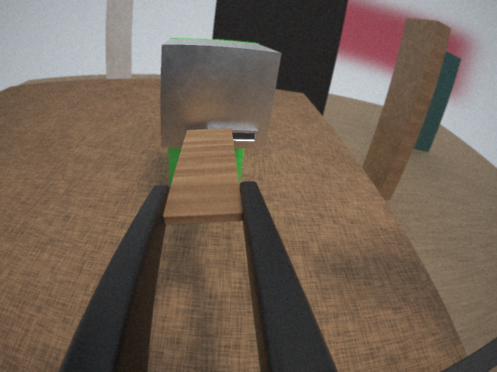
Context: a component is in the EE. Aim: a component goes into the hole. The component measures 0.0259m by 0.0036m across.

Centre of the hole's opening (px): (233,136)
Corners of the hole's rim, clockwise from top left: (211,132), (255,133), (254,140), (210,139)
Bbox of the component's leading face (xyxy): [187, 127, 231, 135]
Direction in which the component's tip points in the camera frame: [-0.10, -0.54, 0.84]
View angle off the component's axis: 21°
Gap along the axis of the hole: 1.4 mm
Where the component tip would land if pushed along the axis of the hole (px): (209,130)
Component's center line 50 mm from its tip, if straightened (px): (217,179)

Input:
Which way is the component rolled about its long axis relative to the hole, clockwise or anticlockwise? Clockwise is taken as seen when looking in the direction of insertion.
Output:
Anticlockwise

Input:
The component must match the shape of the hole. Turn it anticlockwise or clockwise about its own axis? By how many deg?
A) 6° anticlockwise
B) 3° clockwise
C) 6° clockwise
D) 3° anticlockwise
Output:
C

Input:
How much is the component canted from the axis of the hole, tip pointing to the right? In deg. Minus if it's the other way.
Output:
5

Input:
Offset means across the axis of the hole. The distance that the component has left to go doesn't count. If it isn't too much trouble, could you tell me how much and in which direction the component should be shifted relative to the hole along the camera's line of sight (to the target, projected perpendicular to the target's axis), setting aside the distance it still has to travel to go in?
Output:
7.6 mm away from the camera

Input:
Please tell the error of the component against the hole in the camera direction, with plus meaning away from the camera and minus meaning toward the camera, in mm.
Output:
-7.6 mm

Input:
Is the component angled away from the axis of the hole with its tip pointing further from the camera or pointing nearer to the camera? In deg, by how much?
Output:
Further, 4°

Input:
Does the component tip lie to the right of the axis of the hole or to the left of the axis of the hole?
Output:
Left
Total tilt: 6°
